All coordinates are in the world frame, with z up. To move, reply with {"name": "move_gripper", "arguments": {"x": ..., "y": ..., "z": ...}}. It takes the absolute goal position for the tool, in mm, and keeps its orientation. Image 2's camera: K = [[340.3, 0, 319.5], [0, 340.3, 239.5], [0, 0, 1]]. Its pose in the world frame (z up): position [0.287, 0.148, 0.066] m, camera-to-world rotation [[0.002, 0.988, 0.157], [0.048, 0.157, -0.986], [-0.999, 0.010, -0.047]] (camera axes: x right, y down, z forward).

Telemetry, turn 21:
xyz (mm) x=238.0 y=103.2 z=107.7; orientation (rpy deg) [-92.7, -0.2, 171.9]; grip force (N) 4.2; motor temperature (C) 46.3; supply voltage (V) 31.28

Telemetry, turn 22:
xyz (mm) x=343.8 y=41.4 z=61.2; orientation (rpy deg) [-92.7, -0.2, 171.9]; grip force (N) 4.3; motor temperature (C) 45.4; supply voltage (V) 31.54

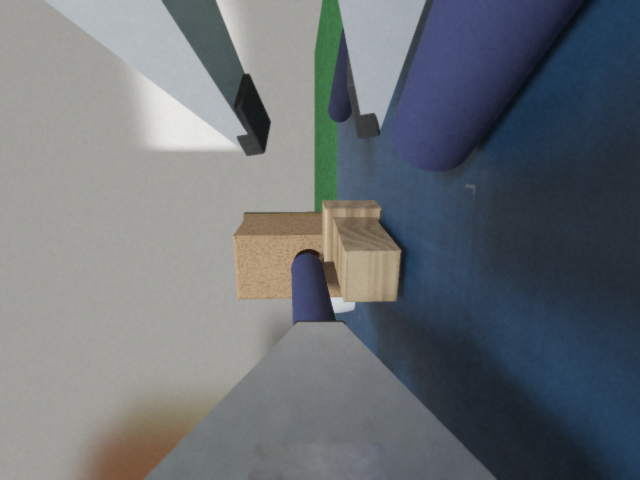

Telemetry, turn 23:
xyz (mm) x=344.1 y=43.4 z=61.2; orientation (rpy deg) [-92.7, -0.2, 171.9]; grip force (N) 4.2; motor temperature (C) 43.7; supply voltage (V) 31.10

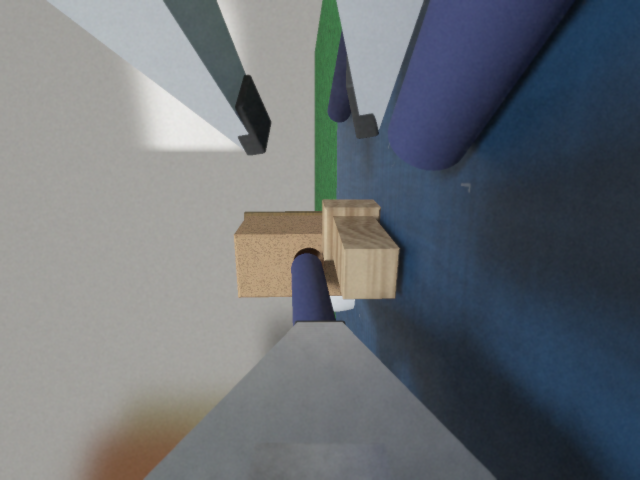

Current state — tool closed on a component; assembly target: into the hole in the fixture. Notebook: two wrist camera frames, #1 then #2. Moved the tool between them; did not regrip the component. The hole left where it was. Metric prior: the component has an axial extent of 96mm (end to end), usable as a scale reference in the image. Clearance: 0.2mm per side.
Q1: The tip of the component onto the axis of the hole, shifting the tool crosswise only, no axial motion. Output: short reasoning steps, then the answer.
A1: Now at x=344.1 y=43.4 z=61.2
Move by x=-0.1 y=0.0 z=-1.2
x: 344.1 - 0.1 = 344.0
y: 43.4 + 0.0 = 43.4
z: 61.2 - 1.2 = 60.0
So: {"name": "move_gripper", "arguments": {"x": 344.0, "y": 43.4, "z": 60.0}}
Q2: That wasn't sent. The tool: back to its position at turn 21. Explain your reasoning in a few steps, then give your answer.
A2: Now at x=344.1 y=43.4 z=61.2
Move by x=-106.1 y=59.8 z=46.5
x: 344.1 - 106.1 = 238.0
y: 43.4 + 59.8 = 103.2
z: 61.2 + 46.5 = 107.7
So: {"name": "move_gripper", "arguments": {"x": 238.0, "y": 103.2, "z": 107.7}}
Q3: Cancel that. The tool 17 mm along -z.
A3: {"name": "move_gripper", "arguments": {"x": 344.1, "y": 43.4, "z": 44.2}}
